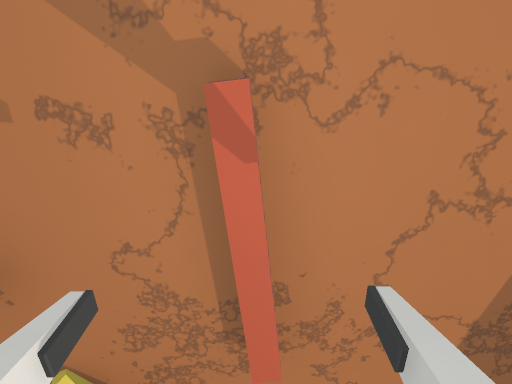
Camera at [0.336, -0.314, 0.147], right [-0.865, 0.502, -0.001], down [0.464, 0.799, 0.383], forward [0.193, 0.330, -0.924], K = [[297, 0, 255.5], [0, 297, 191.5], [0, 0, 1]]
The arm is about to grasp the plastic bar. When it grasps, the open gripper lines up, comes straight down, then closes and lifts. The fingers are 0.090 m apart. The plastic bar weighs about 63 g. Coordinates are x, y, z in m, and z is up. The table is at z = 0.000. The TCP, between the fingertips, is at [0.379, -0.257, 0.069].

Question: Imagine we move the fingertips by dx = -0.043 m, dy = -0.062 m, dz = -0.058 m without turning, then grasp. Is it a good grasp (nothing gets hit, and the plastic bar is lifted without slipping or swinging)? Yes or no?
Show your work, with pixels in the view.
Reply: Open fingertips: [142, 58] and [357, 54]
Their height above the table: 0.011 m
Way in: clear.
Between the pads: nothing. They close 0.004 m to the side of it.
Answer: No

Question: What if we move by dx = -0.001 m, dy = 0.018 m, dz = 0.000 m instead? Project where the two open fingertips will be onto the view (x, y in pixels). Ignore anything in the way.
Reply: [134, 333] and [388, 329]

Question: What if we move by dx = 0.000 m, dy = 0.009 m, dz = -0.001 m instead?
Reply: [115, 316] and [375, 312]
